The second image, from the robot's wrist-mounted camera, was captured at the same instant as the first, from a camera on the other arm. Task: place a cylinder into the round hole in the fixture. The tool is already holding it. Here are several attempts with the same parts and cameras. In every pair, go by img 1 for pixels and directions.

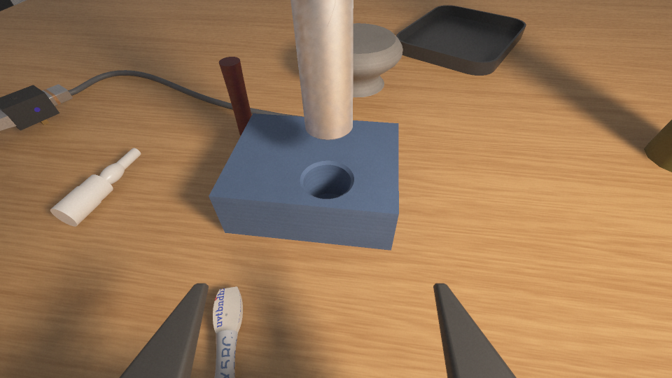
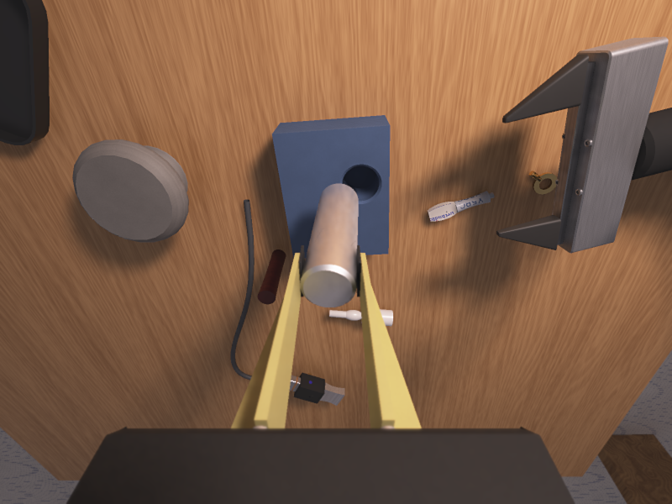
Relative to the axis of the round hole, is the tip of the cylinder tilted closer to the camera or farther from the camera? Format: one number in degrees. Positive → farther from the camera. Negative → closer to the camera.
-3

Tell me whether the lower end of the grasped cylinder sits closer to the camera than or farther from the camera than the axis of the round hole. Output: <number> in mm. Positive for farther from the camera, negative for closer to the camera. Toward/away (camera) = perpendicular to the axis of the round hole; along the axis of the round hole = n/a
17.5

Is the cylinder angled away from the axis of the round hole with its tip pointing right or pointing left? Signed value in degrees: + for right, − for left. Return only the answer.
1

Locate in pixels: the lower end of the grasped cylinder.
[329, 128]

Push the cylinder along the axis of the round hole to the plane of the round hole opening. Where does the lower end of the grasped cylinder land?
[330, 160]

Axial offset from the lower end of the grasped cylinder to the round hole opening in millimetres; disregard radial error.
27.1 mm

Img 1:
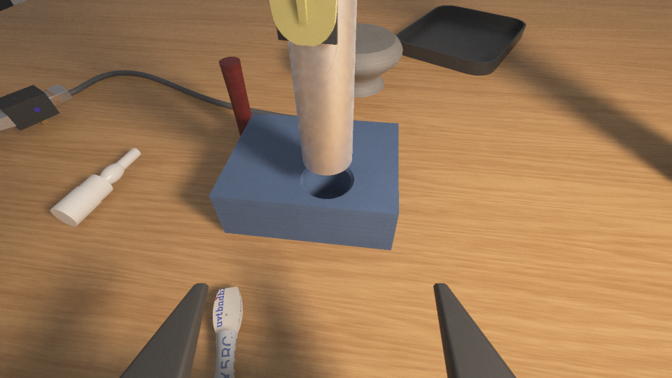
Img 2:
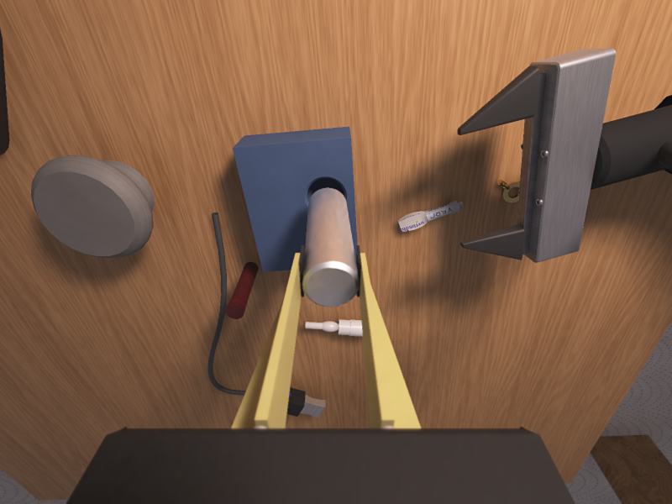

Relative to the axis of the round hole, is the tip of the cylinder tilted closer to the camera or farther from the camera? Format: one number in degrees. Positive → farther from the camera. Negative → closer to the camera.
2

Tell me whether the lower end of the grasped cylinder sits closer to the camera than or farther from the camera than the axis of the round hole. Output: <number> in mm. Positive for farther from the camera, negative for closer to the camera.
-2.2

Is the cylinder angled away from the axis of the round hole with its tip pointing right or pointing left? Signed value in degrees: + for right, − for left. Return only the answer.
0

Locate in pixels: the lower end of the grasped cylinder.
[327, 159]

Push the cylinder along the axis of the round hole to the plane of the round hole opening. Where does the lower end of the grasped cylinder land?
[328, 181]

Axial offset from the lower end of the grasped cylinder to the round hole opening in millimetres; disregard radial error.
18.3 mm
